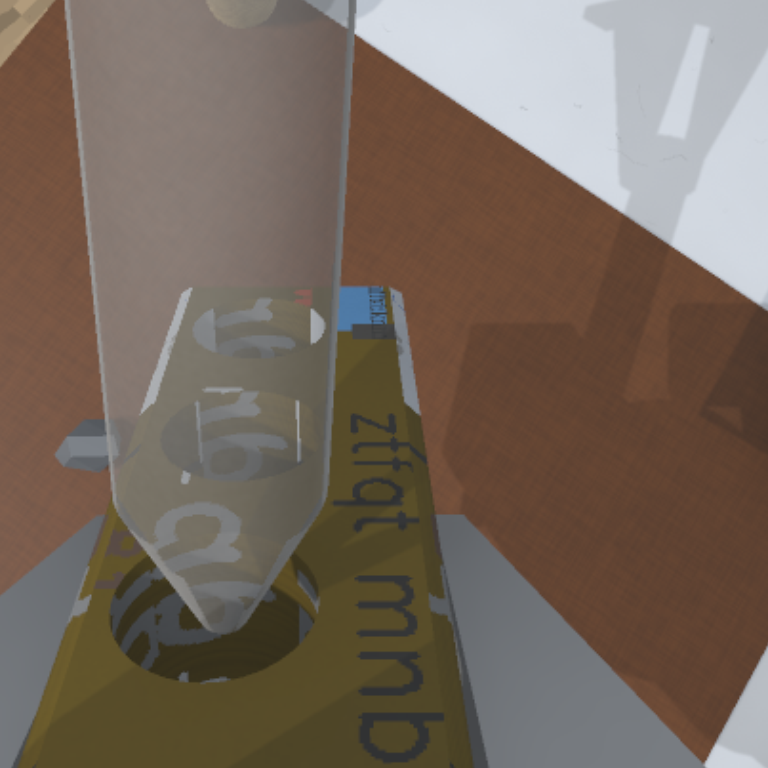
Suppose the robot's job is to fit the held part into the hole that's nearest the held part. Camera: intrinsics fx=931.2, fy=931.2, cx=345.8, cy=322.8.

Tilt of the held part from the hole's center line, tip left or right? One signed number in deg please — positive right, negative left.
-2

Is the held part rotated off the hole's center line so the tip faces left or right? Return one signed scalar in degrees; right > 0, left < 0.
-2

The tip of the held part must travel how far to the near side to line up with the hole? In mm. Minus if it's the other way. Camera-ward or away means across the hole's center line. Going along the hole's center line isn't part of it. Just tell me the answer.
-2.5

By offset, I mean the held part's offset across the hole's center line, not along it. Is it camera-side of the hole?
Yes.

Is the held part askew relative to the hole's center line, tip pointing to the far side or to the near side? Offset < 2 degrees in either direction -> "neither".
far side

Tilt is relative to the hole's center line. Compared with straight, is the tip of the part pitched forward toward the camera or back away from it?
The tip is pitched back away from the camera.

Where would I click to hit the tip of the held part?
(224, 614)

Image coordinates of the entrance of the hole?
(215, 600)

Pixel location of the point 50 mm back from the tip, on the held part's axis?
(214, 107)

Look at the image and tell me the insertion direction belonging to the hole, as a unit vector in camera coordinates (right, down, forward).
[-0.01, 0.89, 0.45]

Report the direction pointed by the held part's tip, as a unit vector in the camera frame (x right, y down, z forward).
[-0.05, 0.86, 0.51]

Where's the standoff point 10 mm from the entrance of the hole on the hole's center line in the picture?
(209, 519)

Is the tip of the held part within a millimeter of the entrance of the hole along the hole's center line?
yes

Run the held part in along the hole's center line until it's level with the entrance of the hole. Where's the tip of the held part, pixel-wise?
(224, 617)

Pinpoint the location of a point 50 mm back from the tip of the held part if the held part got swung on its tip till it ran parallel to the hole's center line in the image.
(188, 93)

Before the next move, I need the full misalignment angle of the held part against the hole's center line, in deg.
5 degrees
